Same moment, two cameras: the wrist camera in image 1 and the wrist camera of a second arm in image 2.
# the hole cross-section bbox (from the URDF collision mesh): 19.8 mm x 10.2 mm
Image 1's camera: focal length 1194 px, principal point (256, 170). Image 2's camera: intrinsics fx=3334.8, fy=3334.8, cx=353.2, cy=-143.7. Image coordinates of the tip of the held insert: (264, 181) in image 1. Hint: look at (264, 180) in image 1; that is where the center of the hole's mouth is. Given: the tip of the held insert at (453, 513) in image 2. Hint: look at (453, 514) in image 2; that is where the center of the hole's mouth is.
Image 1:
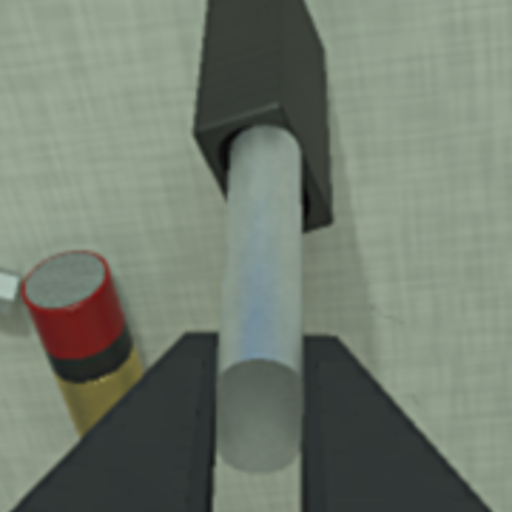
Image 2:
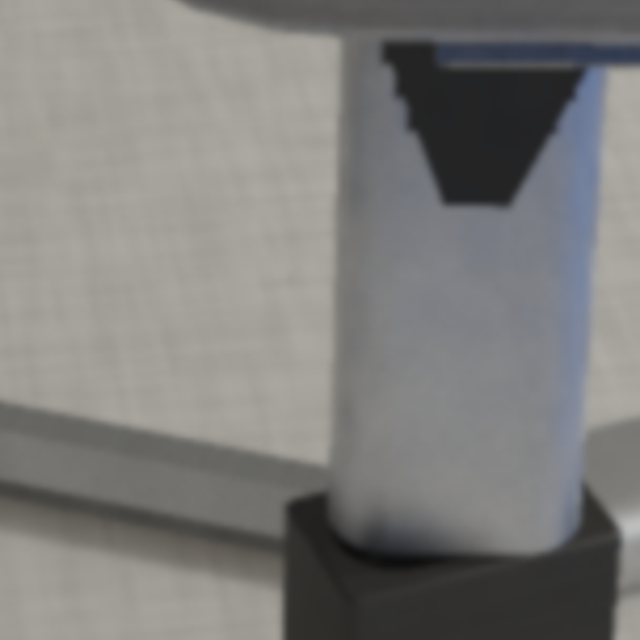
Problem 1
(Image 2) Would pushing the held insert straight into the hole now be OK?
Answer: Not yet. Turn the held insert 22 deg anticlockwise, as seen from its tail end. Then guide it straight in.
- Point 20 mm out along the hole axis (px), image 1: (262, 271)
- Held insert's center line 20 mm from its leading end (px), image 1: (262, 272)
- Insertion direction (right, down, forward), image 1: [0.02, -0.60, 0.80]
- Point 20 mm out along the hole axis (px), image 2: (463, 299)
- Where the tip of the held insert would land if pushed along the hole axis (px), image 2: (453, 515)
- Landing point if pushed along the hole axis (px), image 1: (264, 180)
